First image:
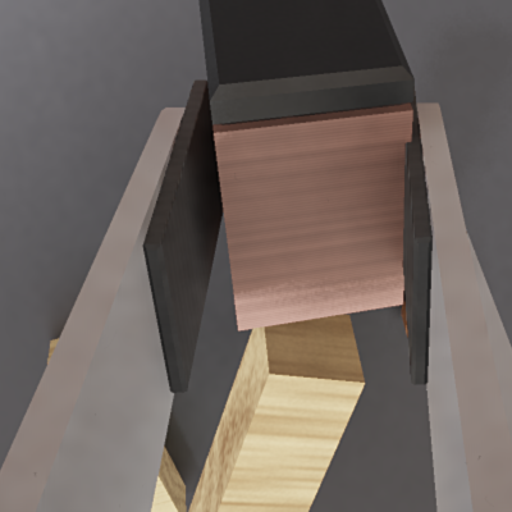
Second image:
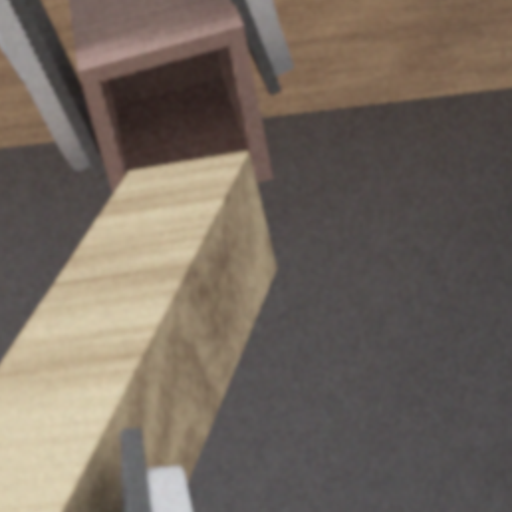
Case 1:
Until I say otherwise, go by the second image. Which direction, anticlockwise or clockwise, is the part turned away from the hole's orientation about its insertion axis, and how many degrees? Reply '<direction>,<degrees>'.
anticlockwise,3
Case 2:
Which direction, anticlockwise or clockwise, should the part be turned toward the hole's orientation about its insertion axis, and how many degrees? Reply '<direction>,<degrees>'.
clockwise,3
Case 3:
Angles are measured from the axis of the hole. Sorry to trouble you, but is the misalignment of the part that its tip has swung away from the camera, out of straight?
Yes
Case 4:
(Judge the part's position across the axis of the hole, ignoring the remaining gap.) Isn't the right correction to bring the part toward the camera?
Yes
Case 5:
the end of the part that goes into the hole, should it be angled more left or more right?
left
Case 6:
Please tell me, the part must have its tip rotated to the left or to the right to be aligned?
To the left.
